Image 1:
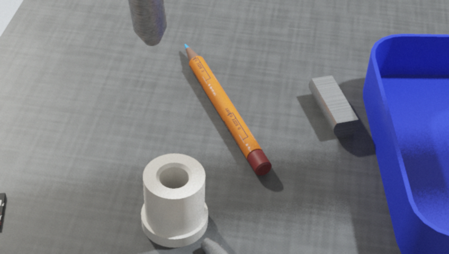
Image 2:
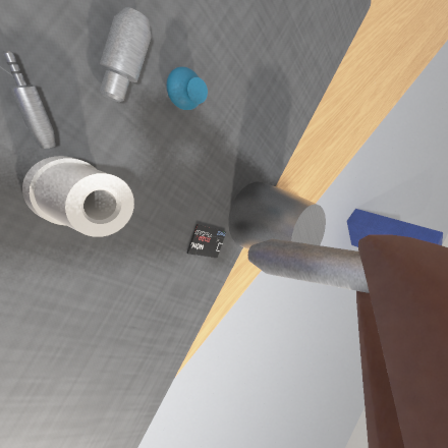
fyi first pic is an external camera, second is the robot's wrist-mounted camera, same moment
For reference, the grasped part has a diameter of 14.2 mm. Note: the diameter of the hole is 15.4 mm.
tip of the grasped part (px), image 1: (152, 39)
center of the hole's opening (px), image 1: (174, 175)
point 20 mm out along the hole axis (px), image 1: (173, 147)
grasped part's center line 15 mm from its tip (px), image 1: (148, 14)
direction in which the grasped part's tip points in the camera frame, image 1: [0.04, 0.60, 0.80]
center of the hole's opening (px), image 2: (102, 205)
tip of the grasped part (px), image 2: (252, 253)
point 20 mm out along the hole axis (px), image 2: (126, 215)
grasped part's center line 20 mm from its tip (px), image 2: (296, 260)
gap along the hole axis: 89.9 mm
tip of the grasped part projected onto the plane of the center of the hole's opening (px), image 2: (122, 201)
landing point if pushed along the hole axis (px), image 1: (157, 182)
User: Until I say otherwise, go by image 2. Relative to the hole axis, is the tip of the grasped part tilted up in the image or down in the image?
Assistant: down
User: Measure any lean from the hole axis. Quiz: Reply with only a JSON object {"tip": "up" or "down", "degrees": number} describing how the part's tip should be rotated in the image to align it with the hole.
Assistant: {"tip": "up", "degrees": 10}
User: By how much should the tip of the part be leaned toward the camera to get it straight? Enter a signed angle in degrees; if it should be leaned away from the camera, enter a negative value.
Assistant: -4°
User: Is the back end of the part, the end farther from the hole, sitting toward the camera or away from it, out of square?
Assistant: Away from it
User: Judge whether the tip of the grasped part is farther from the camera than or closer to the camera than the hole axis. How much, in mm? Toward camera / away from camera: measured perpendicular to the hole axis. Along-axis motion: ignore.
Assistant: 8.0 mm farther
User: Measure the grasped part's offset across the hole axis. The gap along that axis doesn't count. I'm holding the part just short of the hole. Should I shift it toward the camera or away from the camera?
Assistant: I should shift it toward the camera.
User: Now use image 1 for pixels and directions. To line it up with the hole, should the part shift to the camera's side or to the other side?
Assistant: the other side
